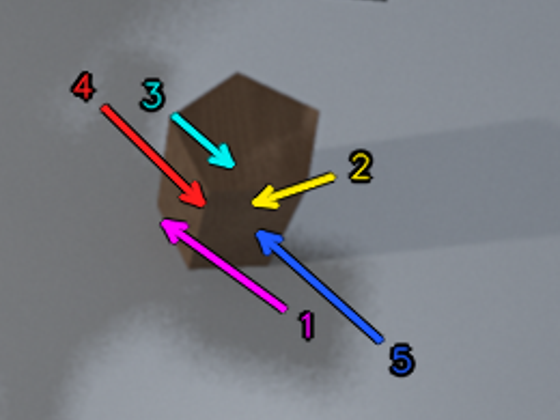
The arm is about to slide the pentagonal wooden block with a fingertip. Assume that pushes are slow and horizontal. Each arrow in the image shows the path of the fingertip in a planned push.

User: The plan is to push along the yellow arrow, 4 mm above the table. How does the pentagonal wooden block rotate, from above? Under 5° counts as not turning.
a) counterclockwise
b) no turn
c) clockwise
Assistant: b
